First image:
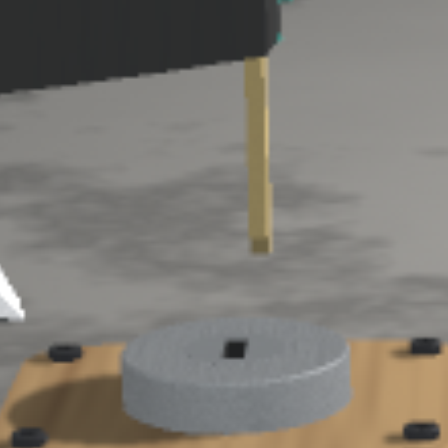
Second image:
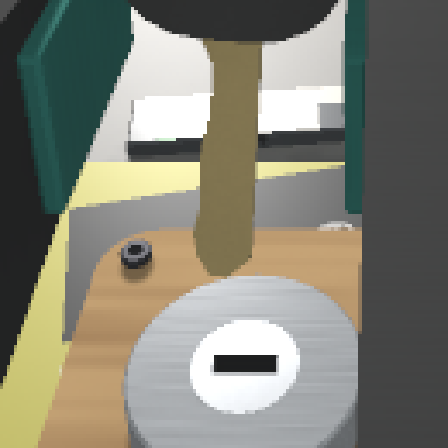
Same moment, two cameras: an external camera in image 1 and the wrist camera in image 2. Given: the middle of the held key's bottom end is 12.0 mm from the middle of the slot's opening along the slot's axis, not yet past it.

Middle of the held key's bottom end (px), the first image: (261, 251)
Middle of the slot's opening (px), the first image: (235, 348)
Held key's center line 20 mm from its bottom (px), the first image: (256, 98)
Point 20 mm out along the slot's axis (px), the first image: (226, 195)
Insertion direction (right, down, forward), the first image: [0.01, 0.91, 0.41]
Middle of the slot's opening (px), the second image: (245, 364)
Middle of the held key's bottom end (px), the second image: (220, 269)
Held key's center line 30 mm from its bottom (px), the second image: (227, 60)
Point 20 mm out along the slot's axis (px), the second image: (235, 242)
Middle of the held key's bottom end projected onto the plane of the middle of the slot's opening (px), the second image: (226, 339)
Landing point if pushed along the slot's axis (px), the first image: (265, 342)
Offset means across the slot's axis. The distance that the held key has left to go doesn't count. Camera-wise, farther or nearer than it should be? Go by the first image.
Farther
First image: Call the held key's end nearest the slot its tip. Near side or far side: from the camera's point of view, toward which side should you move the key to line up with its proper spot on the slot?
Near side
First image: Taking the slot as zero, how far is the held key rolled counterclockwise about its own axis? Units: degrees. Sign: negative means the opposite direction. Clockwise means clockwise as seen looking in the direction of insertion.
0
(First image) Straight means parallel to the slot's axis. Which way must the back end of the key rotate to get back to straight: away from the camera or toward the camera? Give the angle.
Away from the camera, 5°
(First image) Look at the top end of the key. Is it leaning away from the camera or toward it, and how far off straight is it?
Toward the camera, 5 degrees
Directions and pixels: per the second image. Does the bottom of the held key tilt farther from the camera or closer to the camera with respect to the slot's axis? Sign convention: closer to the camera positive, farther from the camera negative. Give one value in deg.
1
